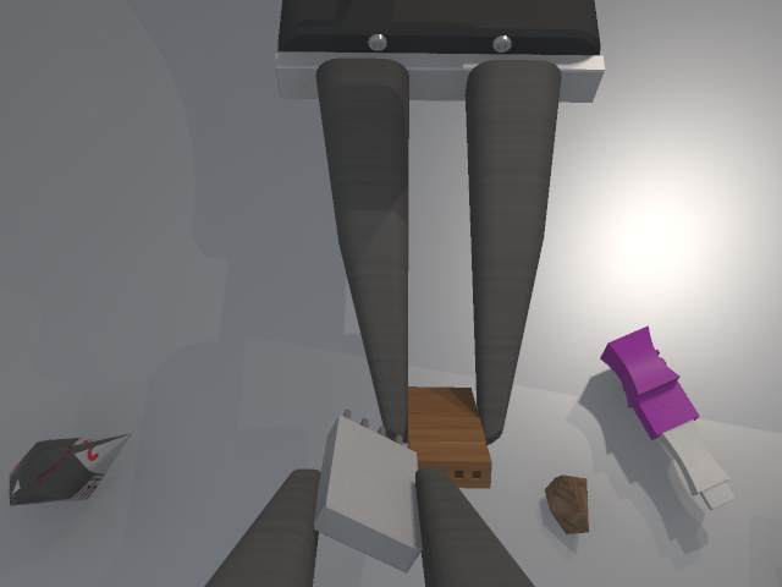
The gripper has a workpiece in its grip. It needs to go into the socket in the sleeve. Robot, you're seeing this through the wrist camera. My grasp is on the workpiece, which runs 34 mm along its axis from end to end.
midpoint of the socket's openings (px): (450, 474)
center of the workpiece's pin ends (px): (373, 425)
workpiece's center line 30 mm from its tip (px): (367, 522)
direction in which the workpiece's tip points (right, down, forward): [0.01, -0.29, 0.96]
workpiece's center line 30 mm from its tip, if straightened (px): (367, 512)
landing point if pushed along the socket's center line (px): (374, 404)

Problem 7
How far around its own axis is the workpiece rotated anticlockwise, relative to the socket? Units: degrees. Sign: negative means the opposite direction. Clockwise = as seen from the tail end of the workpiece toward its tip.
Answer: -28

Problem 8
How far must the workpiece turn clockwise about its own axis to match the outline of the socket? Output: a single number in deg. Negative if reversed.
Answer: -28

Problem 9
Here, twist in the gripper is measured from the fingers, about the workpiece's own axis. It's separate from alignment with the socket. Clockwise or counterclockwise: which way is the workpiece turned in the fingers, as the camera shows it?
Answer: clockwise

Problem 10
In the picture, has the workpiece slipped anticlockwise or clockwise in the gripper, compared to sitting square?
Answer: clockwise

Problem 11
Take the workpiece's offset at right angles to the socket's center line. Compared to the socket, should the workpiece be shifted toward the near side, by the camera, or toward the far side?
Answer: Toward the far side, 15.8 mm.

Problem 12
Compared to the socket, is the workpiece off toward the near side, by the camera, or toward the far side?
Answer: Toward the near side, 15.8 mm.

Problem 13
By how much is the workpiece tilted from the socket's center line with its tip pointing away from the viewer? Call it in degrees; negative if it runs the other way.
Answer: -3

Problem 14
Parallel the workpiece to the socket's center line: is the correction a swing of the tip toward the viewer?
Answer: no
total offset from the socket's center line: 21.1 mm
